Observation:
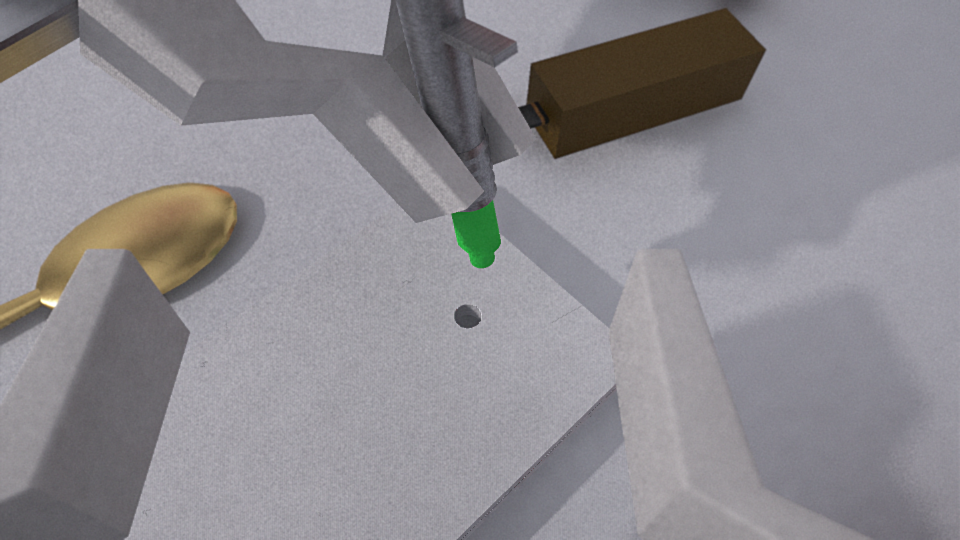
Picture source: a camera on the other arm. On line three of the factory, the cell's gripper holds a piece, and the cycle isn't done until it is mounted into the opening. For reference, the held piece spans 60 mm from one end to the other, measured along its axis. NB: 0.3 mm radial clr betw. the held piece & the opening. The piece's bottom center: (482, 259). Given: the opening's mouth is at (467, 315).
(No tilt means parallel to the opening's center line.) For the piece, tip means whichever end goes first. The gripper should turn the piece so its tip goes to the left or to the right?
So the tip goes to the left.
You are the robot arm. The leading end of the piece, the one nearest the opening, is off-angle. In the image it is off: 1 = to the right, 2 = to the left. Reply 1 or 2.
1
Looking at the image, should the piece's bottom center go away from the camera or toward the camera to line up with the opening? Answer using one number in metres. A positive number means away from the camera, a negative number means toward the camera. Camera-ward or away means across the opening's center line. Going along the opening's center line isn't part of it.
-0.0054
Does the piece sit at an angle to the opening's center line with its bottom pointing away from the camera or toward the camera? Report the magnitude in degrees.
Toward, 7°
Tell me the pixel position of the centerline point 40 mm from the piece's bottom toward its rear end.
(440, 52)
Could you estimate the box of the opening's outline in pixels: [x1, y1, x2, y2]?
[454, 304, 481, 328]
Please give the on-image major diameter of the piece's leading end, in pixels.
25 px
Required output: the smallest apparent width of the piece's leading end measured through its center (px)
19 px
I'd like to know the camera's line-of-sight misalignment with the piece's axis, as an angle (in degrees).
41°
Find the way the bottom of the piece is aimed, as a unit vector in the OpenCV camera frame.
[0.14, 0.61, 0.78]
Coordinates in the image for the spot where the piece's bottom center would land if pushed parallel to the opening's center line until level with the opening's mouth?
(481, 291)
